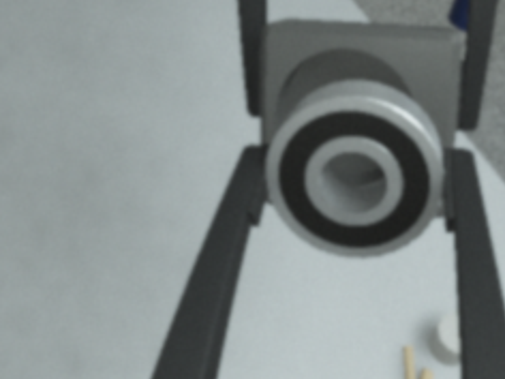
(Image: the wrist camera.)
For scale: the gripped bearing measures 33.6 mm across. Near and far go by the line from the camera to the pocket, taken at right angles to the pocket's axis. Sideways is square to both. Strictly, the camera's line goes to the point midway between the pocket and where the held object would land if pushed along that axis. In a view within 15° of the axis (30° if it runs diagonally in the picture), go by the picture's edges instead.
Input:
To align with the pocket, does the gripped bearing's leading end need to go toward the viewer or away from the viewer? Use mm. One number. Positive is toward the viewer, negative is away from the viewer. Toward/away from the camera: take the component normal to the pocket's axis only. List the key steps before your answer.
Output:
Leading end at (358,160), pocket at (344,119)
Gap along the axis ≈ 20.1 mm
Pushed straight in, it lands at (369,134)
Its miss has a component of 1.9 px away from the viewer
Scale that way ≈ 4.06 px/mm
Offset = 1.9 / 4.06 = 0.5 mm
Answer: 0.5
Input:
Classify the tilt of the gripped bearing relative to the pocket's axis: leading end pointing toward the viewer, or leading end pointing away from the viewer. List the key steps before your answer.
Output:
If it were straight, the gripped bearing would be seen about 19° from end-on
It's seen about 24° from end-on
Its tail end leans 24 - 19 = 5° away from the viewer, so its leading end points toward the viewer
Answer: Toward
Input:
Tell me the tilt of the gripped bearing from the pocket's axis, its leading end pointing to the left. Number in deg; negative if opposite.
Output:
3
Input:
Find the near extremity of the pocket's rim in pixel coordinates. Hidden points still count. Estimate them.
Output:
(376,56)
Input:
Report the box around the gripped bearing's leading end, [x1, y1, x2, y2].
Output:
[278, 80, 441, 231]
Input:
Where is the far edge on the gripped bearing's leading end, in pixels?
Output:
(326,223)
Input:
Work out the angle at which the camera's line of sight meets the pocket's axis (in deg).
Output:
16°
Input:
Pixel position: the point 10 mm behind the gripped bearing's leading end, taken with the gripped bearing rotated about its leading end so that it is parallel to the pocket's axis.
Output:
(352,176)
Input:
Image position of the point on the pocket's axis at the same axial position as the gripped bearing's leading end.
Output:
(330,143)
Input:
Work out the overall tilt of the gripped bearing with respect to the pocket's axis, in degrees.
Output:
6°
